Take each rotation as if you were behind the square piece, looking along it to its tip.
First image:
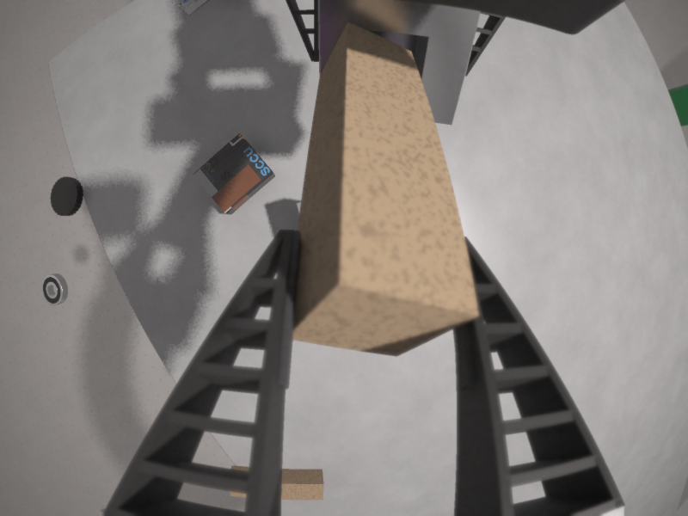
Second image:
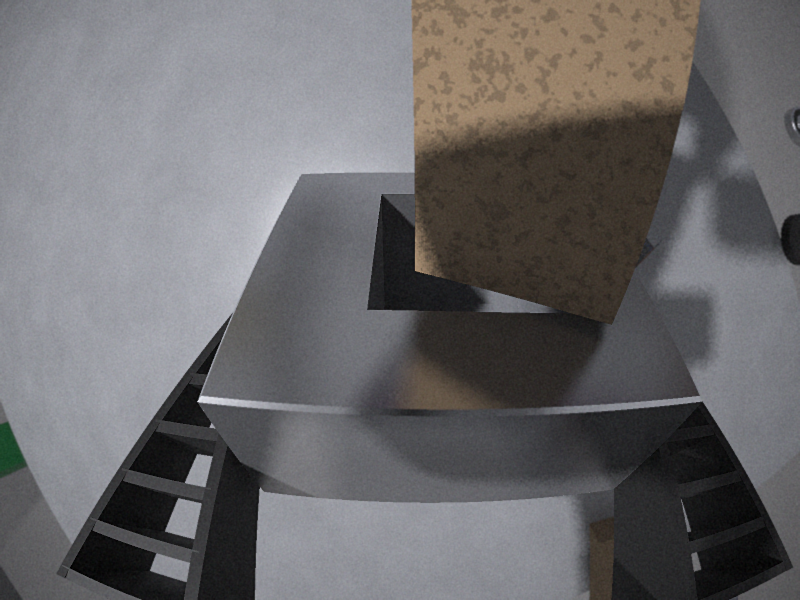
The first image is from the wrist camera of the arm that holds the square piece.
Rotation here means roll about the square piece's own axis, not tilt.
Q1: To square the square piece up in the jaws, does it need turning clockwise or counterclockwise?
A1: Counterclockwise
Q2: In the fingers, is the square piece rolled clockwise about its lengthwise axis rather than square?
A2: Yes
